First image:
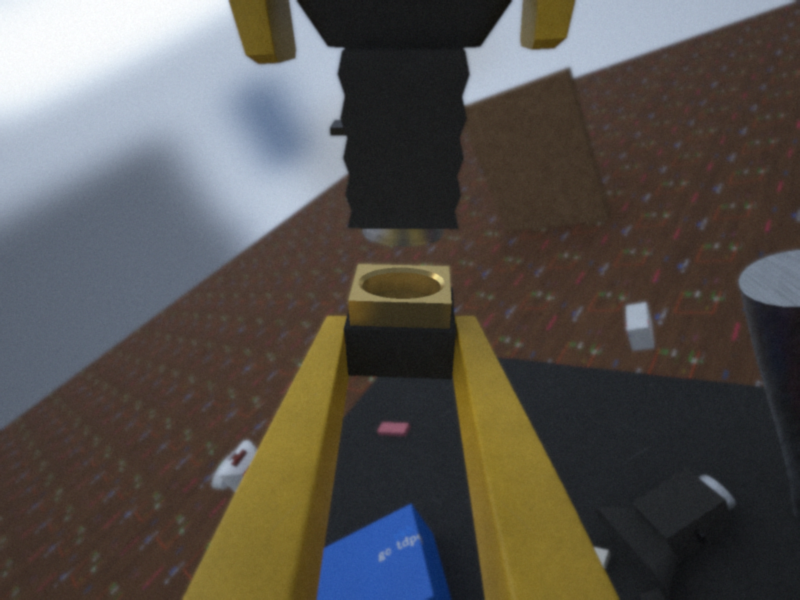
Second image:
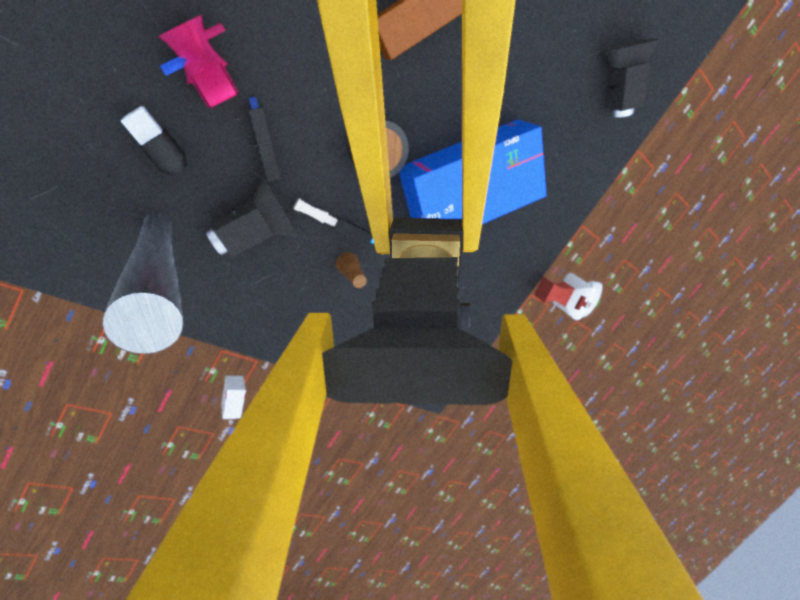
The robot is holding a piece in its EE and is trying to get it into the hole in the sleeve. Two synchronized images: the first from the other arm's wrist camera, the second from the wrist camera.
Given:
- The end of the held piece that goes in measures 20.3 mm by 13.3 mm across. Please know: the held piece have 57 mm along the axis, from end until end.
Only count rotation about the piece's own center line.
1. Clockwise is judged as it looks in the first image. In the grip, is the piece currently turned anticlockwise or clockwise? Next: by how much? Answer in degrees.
anticlockwise, 2°
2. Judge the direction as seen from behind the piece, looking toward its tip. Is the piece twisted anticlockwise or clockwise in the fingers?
anticlockwise
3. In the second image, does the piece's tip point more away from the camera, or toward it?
away
